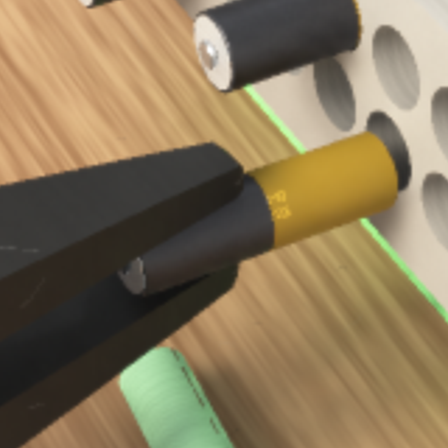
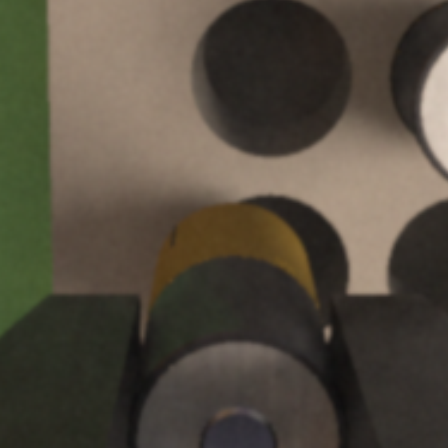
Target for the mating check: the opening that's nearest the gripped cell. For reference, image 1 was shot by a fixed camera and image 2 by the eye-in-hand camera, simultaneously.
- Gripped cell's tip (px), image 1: (377, 170)
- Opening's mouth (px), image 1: (388, 151)
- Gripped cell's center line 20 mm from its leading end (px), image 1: (280, 204)
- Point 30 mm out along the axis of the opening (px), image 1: (239, 207)
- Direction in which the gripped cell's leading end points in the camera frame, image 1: [0.87, -0.35, 0.36]
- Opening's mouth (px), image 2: (270, 273)
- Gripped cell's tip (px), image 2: (231, 278)
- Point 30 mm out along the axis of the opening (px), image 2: (266, 353)
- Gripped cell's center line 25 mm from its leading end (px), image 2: (234, 344)
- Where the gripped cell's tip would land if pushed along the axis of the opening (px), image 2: (232, 273)
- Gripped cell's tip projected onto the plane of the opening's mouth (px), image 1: (387, 166)
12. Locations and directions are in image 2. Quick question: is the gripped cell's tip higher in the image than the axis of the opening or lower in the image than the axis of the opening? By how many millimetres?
0 mm
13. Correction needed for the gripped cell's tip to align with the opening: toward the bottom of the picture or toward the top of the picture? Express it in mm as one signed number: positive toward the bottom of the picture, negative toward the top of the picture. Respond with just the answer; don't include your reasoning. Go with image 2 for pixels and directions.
0
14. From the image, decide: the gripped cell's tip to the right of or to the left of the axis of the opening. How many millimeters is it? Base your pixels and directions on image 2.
4 mm left
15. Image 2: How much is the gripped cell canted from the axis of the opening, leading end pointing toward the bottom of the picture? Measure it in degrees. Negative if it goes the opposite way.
0
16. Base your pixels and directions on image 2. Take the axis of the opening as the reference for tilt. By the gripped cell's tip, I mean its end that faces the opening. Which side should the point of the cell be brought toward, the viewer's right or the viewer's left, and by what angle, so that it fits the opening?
The viewer's right, 2°
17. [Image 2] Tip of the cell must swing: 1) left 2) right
2
